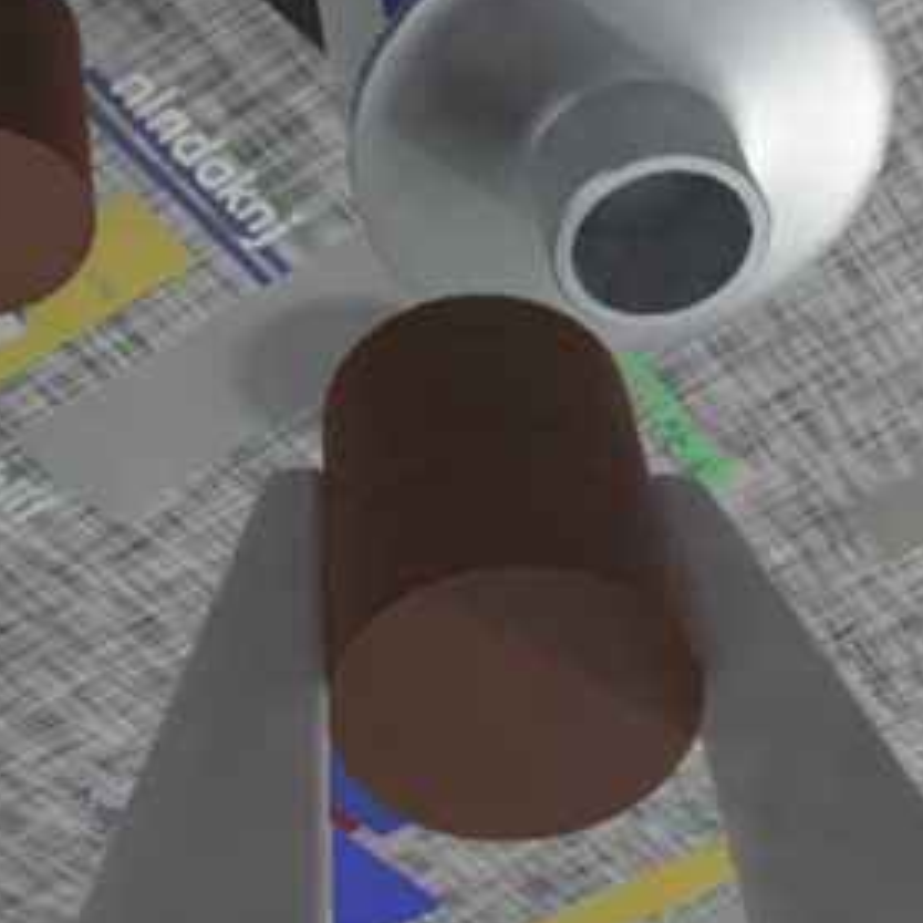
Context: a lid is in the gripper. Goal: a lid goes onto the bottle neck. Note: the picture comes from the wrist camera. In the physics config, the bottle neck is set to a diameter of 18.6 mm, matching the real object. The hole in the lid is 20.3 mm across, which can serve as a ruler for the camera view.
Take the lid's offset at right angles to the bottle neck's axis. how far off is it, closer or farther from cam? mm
farther, 2.2 mm
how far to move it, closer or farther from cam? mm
closer, 2.2 mm
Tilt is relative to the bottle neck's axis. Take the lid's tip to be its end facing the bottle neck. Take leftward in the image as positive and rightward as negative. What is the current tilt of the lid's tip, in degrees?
-2.6°
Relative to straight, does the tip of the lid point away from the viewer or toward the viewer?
away
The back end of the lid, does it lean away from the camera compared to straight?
No
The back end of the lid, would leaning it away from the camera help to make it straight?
Yes
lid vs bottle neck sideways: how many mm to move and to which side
18.5 mm, right
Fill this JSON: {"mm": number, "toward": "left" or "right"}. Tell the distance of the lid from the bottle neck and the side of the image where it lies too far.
{"mm": 18.5, "toward": "left"}
